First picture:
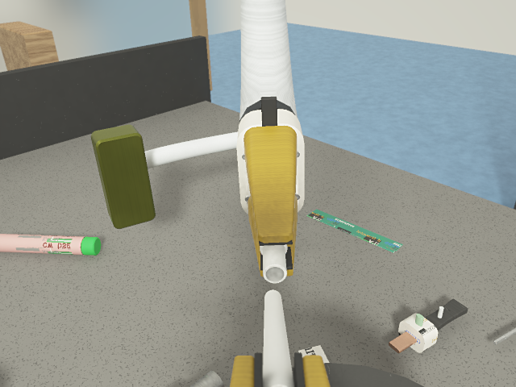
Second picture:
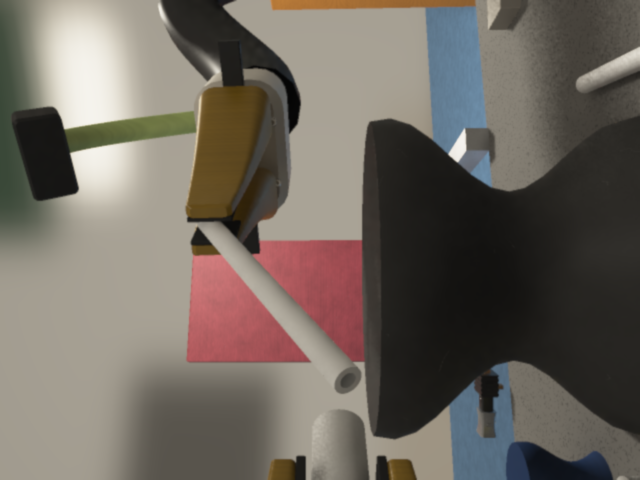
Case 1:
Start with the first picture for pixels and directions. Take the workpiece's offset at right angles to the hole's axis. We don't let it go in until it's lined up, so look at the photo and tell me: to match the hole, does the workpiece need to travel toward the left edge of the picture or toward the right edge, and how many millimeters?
Toward the right edge, 1.5 mm
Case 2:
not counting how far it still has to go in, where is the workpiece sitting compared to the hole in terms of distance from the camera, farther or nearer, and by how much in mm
farther, 2.8 mm
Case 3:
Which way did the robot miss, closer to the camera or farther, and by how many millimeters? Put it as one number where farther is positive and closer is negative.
+2.8 mm
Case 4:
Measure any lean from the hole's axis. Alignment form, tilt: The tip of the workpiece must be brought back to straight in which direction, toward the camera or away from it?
The tip must be brought back 29° toward the camera.
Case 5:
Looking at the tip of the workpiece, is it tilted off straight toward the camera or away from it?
Away
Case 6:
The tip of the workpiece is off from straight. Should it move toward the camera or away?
toward
